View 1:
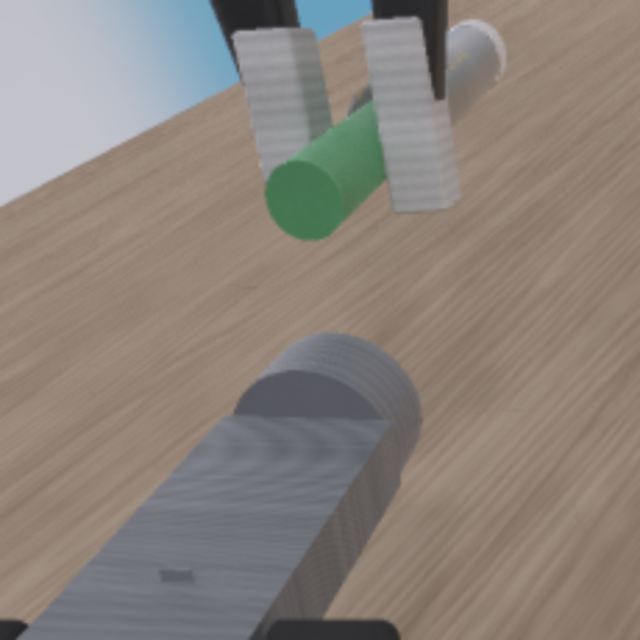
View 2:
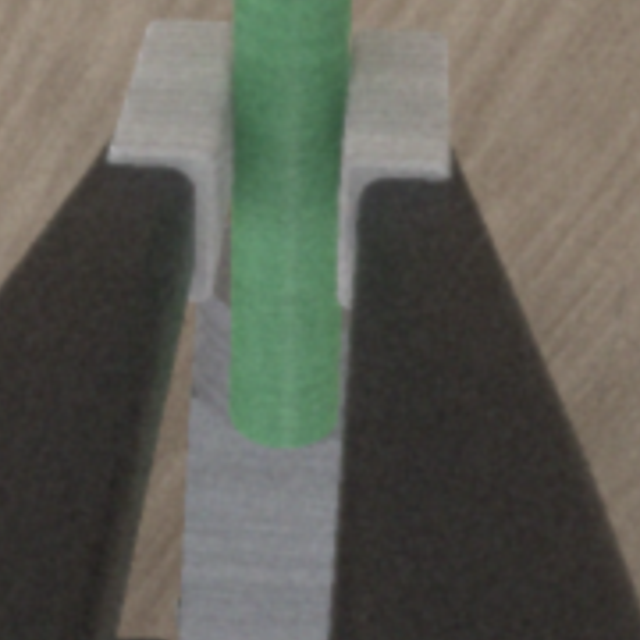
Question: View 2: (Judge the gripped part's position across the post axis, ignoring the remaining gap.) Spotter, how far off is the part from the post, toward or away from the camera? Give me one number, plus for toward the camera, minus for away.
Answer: -26.1 mm

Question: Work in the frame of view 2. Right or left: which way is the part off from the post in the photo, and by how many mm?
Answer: Right, 1.6 mm

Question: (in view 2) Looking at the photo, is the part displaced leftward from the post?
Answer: No

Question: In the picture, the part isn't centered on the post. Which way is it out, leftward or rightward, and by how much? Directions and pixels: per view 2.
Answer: Rightward, 1.6 mm

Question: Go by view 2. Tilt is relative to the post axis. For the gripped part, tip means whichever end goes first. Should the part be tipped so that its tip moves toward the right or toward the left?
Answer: Its tip should move toward the left.
